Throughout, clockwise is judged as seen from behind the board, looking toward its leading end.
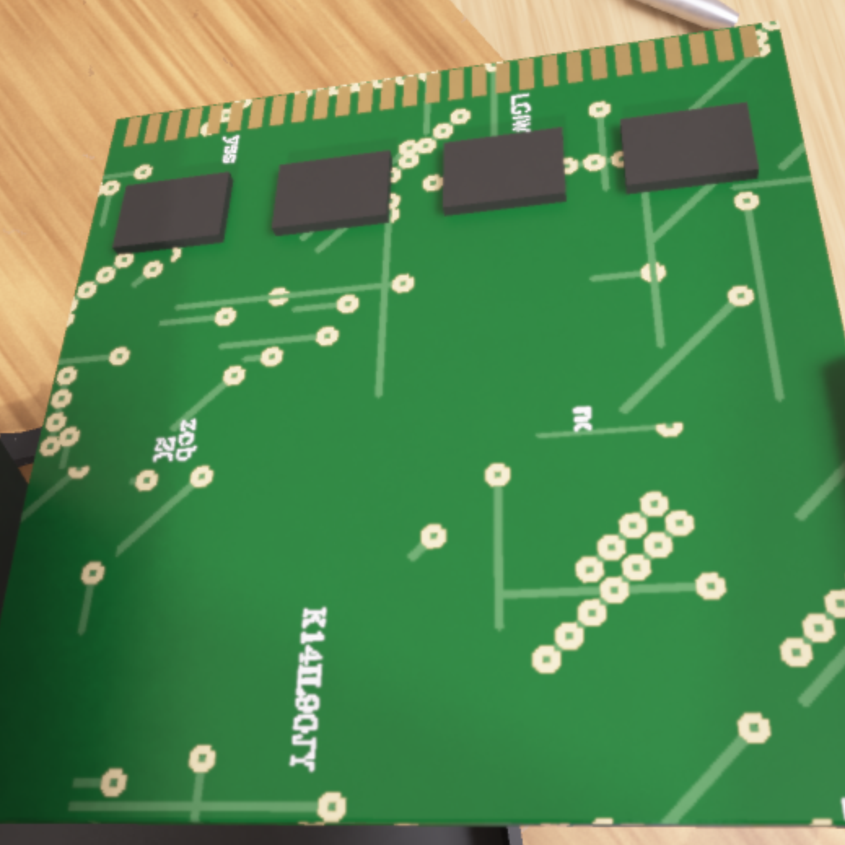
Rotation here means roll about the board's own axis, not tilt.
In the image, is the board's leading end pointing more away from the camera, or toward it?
away

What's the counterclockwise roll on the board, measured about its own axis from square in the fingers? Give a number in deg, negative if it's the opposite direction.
12
